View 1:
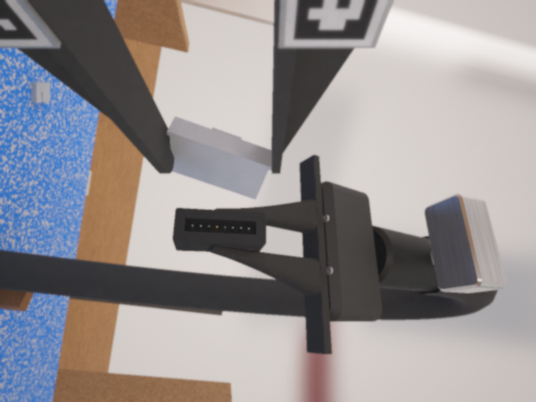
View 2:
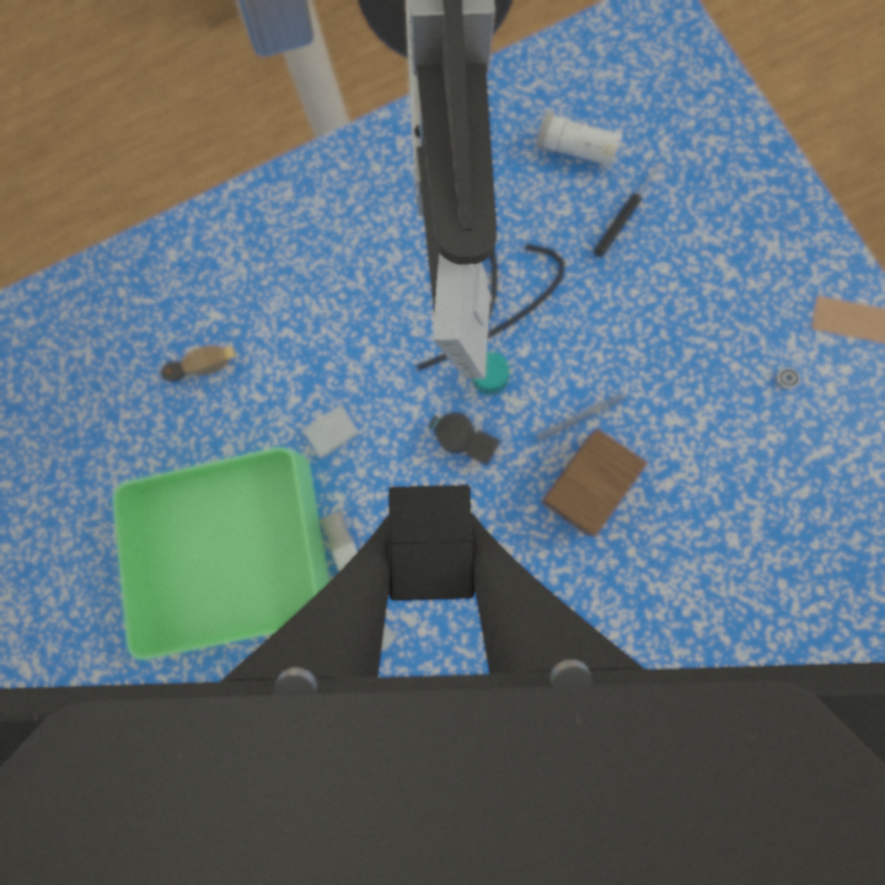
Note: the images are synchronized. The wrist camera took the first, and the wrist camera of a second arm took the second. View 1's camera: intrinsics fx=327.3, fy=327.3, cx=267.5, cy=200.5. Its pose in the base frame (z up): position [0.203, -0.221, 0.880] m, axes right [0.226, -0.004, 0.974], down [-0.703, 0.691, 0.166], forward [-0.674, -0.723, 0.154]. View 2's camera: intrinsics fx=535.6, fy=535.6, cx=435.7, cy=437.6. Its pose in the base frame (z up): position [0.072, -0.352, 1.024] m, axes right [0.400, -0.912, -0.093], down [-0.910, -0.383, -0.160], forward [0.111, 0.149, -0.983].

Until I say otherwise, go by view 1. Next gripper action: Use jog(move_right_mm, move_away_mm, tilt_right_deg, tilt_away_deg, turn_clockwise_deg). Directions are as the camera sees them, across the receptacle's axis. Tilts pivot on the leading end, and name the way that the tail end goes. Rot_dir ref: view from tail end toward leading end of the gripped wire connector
jog(5.3, -9.4, -2, -6, -16)
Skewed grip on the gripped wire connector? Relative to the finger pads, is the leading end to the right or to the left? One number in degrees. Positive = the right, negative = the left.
-12.8
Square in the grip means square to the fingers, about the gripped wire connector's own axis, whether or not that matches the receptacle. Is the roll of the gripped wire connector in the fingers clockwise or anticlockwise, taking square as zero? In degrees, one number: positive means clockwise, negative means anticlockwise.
14.5
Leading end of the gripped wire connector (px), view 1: [216, 179]
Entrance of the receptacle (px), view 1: [221, 226]
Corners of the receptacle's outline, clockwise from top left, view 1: [185, 217], [256, 221], [256, 234], [184, 231]
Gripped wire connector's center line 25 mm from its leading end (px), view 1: [222, 145]
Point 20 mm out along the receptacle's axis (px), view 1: [223, 214]
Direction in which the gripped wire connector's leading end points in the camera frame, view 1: [-0.22, 0.43, 0.87]
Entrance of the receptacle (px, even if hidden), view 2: [429, 493]
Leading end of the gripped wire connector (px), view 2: [461, 361]
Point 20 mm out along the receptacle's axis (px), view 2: [427, 418]
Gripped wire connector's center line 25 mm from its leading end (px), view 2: [467, 277]
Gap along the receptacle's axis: 37.0 mm
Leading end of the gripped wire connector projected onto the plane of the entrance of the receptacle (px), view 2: [466, 494]
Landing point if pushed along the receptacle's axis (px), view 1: [213, 207]
